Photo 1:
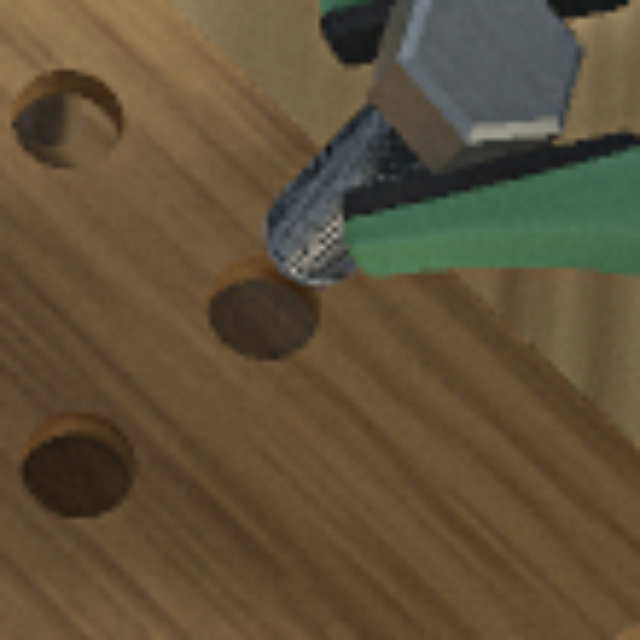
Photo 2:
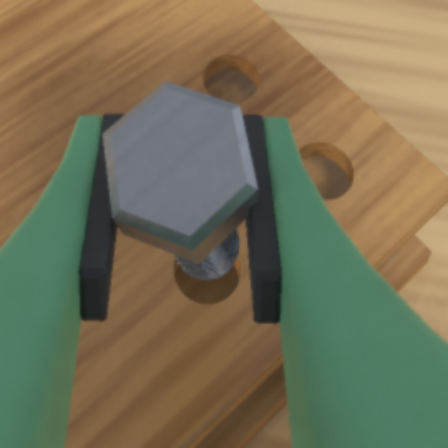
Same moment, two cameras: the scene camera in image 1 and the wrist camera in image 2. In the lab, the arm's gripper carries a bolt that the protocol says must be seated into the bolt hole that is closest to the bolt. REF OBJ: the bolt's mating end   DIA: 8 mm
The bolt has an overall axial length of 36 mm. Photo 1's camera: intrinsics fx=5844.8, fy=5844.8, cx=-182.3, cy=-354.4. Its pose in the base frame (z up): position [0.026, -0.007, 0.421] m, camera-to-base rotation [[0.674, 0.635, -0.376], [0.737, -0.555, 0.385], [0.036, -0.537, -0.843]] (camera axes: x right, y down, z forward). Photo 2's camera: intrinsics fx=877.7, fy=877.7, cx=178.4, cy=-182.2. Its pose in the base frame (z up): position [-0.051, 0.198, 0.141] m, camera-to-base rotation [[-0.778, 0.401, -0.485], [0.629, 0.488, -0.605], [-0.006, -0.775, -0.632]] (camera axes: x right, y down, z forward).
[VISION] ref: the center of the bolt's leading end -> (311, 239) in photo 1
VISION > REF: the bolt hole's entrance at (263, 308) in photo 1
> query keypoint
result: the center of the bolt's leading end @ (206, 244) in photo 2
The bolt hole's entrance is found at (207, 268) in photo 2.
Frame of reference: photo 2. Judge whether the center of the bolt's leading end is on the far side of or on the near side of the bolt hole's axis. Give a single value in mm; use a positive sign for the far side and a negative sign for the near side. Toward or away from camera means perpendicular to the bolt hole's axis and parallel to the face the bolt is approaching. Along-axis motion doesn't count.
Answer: -2.3
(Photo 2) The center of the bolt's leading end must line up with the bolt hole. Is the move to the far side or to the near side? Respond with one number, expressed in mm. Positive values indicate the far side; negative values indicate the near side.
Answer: 2.3
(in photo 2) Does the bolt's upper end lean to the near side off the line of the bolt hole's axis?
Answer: Yes
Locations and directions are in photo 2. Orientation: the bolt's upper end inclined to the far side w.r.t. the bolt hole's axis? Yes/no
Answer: No
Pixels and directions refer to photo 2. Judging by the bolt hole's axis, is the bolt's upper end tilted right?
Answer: No
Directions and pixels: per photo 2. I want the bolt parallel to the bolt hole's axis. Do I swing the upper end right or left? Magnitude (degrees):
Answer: Right, 4.4 degrees
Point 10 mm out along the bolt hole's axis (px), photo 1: (277, 248)
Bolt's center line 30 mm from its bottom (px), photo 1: (465, 81)
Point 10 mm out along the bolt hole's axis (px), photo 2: (208, 231)
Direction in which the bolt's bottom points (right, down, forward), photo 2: [0.10, 0.59, 0.80]
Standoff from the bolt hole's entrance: 11.8 mm
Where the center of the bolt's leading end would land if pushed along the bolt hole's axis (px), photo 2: (205, 287)
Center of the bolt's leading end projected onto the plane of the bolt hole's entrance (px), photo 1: (294, 309)
